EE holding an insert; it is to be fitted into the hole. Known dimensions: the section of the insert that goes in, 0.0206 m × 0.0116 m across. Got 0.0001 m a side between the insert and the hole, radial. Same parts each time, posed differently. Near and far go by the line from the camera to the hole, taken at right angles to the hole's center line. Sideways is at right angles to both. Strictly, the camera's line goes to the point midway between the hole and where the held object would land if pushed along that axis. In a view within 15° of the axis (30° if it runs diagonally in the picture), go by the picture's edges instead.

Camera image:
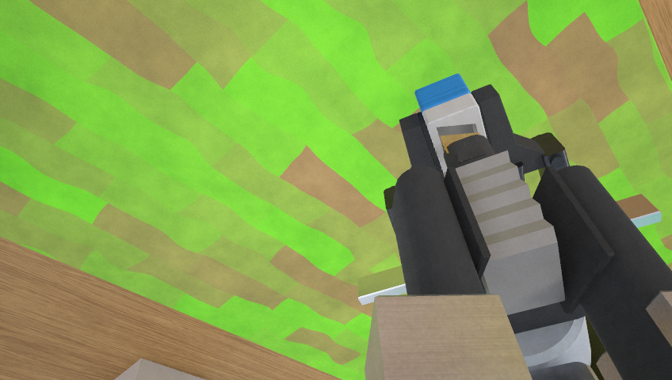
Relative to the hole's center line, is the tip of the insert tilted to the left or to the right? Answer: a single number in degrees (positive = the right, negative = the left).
0.0
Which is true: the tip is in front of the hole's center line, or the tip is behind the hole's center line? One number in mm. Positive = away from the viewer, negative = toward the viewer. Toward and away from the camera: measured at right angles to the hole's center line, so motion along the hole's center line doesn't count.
0
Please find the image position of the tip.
(464, 151)
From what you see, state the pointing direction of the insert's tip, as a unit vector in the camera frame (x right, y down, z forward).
[-0.03, -0.66, 0.75]

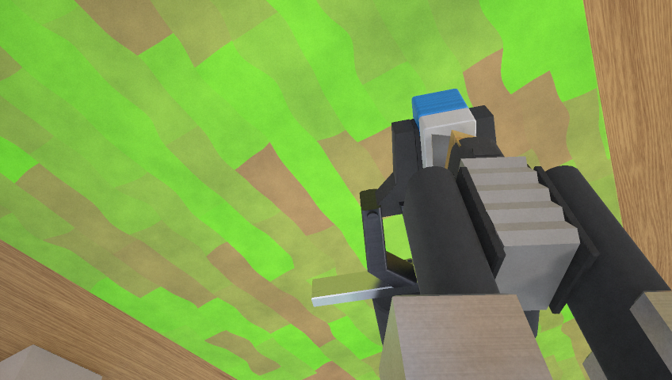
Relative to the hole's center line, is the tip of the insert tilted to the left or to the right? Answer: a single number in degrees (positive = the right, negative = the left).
-0.9
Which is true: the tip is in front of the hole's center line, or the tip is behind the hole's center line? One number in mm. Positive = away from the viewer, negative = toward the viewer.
-1
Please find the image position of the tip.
(463, 154)
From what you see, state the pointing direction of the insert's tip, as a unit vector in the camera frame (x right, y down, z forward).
[-0.04, -0.62, 0.78]

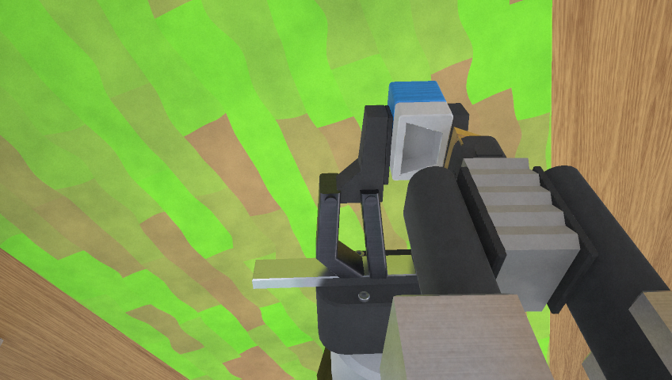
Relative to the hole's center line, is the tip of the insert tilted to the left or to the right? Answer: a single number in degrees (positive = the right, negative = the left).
0.0
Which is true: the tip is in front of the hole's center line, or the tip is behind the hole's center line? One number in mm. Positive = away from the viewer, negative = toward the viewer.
+7
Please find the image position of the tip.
(464, 151)
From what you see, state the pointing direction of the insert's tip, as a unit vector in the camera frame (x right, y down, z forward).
[-0.03, -0.66, 0.75]

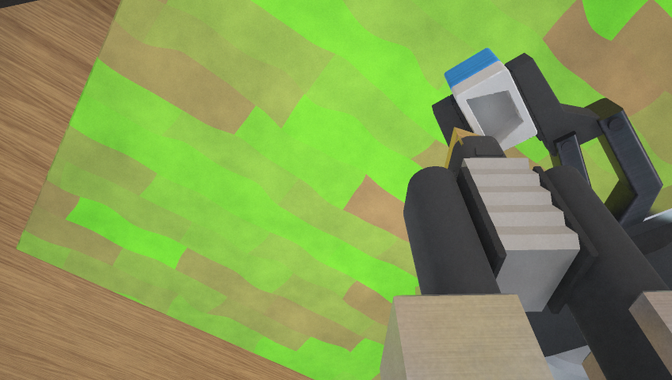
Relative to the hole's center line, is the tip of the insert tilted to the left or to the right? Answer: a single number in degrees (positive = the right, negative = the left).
-0.8
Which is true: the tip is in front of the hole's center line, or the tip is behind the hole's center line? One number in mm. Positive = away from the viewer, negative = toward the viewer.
+5
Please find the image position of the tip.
(464, 151)
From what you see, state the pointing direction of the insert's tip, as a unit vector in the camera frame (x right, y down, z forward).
[-0.03, -0.66, 0.75]

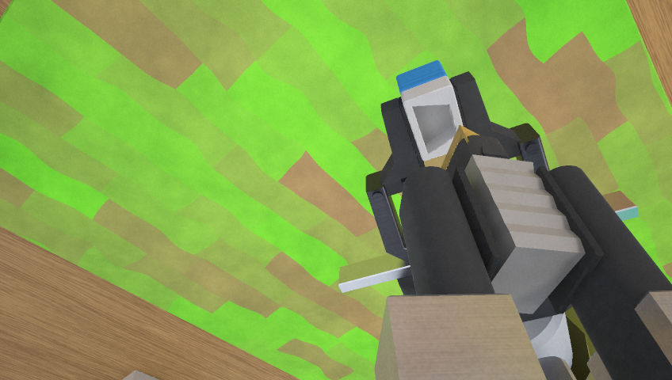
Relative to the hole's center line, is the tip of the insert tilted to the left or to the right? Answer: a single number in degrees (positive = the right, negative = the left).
-0.8
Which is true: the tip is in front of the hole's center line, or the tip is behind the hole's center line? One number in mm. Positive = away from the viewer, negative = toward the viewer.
+6
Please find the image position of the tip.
(464, 151)
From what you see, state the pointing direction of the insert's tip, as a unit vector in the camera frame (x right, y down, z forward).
[-0.03, -0.66, 0.75]

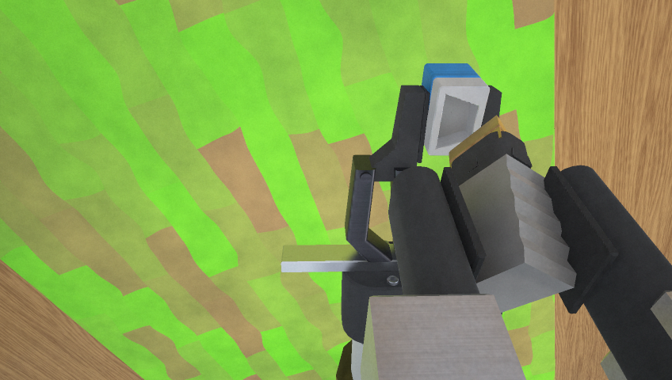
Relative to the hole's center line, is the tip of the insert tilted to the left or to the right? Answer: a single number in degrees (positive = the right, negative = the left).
+16.6
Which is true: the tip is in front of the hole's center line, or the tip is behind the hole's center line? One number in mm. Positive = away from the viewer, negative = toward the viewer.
+5
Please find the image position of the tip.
(484, 141)
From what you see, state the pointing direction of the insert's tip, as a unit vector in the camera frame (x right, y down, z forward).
[0.13, -0.77, 0.62]

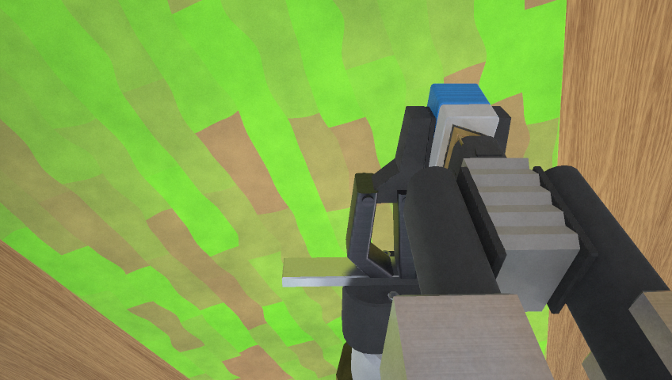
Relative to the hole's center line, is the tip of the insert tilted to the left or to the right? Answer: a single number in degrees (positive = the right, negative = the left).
0.0
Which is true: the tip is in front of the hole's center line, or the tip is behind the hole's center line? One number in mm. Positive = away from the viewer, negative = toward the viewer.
0
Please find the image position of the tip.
(464, 151)
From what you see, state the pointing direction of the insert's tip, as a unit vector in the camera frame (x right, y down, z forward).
[-0.03, -0.66, 0.75]

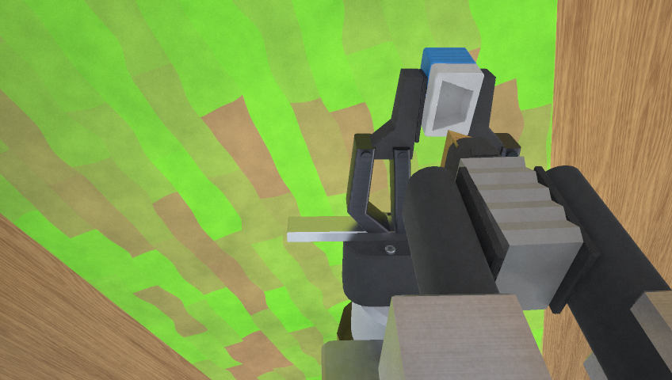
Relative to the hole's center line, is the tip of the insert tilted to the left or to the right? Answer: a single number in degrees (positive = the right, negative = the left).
-3.6
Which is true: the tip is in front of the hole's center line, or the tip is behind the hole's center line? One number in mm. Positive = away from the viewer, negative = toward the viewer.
+3
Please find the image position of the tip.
(458, 154)
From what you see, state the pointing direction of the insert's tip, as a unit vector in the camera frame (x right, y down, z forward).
[-0.08, -0.62, 0.78]
